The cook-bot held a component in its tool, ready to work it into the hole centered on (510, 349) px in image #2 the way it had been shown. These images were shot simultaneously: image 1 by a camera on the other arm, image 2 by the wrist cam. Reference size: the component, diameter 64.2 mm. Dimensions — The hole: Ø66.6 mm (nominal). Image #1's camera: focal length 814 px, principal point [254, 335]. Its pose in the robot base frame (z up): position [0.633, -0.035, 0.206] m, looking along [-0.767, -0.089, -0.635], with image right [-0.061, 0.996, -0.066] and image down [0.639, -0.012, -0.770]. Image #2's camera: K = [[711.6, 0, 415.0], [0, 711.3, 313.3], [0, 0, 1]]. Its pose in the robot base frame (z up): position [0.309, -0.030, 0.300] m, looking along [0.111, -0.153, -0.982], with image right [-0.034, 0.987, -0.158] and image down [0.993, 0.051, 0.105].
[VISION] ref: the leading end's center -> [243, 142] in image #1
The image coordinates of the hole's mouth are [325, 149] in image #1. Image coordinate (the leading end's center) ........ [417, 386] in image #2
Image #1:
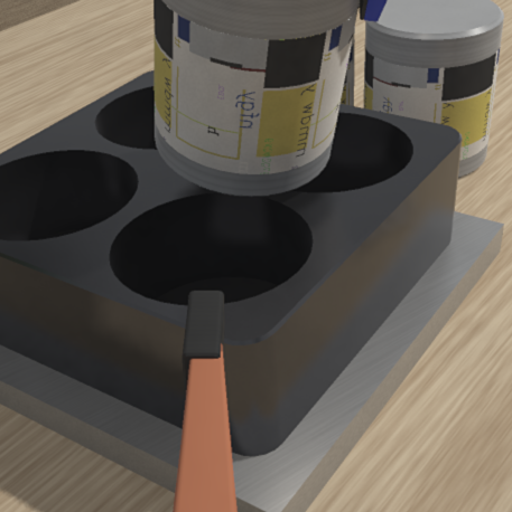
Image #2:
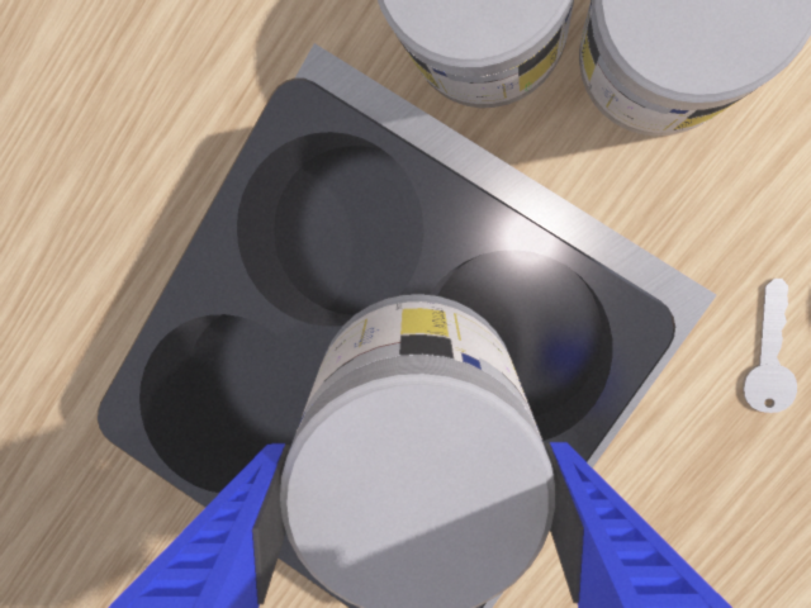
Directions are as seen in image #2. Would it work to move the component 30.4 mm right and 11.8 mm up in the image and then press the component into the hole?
No. Swing the component's tail end 9° left and 10° up in the image, pivoting on its leading end. Then make that move, and push it straight in.
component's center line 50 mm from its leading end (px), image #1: [254, 14]
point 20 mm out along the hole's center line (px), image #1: [324, 99]
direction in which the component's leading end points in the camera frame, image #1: [-0.09, 0.64, 0.76]
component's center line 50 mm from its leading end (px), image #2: [417, 457]
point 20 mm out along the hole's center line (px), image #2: [509, 359]
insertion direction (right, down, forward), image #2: [0.16, -0.10, 0.98]
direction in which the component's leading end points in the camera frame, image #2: [0.00, -0.27, 0.96]
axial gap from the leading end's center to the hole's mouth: 10.1 mm
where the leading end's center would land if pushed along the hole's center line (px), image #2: [421, 380]
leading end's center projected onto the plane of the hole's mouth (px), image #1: [245, 167]
